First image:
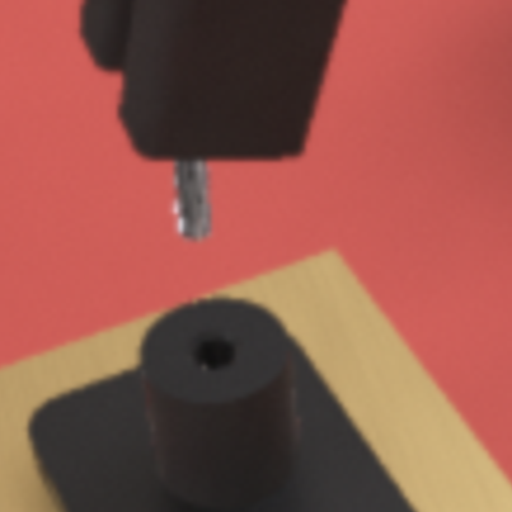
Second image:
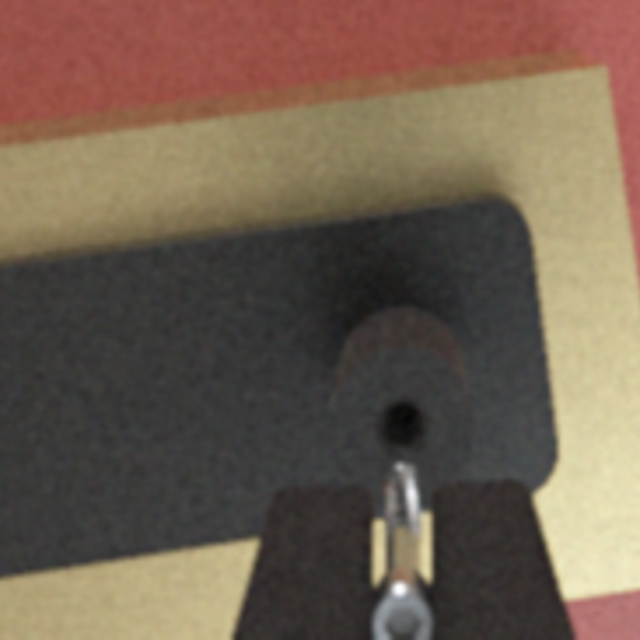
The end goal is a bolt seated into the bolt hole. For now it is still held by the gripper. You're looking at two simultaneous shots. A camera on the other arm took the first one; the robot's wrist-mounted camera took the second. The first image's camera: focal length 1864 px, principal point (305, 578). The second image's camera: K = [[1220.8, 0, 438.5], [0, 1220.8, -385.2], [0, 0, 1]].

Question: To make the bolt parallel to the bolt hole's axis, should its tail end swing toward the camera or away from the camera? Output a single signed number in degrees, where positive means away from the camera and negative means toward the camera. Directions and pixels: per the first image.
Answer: 0
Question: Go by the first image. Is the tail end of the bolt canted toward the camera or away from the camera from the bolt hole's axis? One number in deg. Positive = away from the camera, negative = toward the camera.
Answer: 0
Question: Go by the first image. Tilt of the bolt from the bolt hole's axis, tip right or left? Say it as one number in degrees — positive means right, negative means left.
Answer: -3
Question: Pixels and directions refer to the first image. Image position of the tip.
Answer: (195, 231)
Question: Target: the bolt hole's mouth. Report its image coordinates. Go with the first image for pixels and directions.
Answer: (214, 348)
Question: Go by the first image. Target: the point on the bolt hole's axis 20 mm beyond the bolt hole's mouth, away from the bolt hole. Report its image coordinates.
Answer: (191, 174)
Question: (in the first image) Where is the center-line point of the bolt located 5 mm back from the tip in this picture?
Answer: (191, 184)
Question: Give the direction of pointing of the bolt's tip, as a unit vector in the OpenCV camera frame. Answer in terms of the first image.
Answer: [0.02, 0.65, 0.76]
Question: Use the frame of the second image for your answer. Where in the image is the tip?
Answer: (403, 482)
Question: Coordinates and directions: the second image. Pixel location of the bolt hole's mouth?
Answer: (402, 427)
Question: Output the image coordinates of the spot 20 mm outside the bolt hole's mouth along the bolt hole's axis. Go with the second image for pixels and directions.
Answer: (403, 516)
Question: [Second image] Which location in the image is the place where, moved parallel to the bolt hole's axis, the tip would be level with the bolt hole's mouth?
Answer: (402, 423)
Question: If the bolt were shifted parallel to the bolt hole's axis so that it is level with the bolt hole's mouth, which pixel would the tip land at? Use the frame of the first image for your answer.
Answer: (211, 349)
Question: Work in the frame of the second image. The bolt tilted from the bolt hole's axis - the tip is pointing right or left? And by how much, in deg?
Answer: 0°
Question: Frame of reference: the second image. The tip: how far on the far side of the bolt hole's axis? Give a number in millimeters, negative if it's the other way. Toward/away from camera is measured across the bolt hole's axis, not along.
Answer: 0
